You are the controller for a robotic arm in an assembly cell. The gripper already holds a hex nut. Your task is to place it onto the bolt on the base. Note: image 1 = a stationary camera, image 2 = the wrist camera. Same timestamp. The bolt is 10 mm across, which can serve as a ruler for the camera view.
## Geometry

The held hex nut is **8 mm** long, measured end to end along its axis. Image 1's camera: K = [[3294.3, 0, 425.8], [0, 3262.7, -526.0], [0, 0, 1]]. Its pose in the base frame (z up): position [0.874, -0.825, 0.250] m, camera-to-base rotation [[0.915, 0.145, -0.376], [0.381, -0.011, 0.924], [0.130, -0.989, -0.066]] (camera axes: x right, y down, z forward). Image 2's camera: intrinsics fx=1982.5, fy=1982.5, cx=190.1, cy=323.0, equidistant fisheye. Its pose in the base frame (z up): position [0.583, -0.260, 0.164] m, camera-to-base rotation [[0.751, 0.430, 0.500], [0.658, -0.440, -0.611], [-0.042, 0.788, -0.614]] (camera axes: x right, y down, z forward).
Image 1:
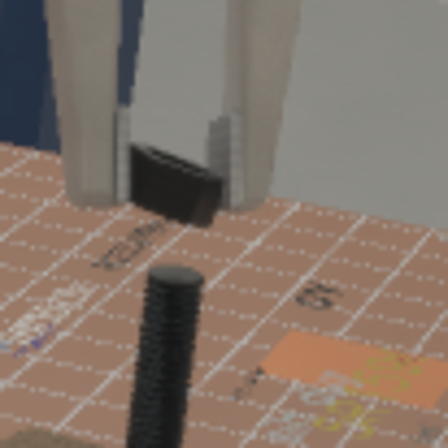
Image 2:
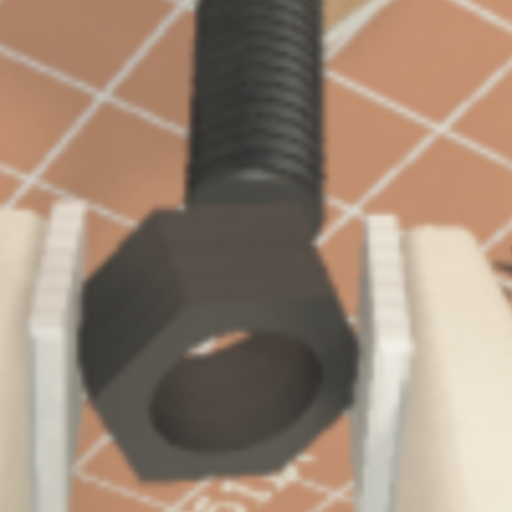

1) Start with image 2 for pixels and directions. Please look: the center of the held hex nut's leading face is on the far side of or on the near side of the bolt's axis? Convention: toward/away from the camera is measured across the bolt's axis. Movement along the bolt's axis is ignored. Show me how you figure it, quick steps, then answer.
Image 2: leading end at [200, 295], bolt at [254, 222]
Image 1: leading end at [158, 209], bolt at [175, 273]
Let g be the gap along the axis, d the offset away from image 2's camera, and s the offset to the right in image 2
s ≈ -3.3 mm
In image 2 it looks 4.7 mm out along the axis: 0.76 g + 0.65 d + 0.01 s = 4.7
In image 1 it looks 10.1 mm out along the axis: 0.95 g - 0.3 d + 0.08 s = 10.1
Solving: g = 9.6 mm, d = -4.0 mm
So: near side

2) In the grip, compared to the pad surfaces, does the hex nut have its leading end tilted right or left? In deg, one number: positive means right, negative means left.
-17

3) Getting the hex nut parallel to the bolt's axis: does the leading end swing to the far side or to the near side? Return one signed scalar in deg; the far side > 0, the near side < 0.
-5
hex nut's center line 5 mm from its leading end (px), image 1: [169, 181]
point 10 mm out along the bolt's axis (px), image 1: [183, 215]
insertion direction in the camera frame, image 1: [-0.13, 0.99, 0.07]
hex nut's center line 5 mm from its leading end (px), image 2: [221, 352]
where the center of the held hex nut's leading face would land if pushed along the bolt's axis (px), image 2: [206, 182]
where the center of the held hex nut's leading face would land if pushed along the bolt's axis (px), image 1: [151, 265]

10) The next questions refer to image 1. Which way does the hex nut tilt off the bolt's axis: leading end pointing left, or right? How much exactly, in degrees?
left, 15°

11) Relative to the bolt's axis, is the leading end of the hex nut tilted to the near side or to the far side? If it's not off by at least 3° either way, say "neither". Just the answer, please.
near side

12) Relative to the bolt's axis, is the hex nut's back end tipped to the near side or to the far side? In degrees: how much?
far side, 10°
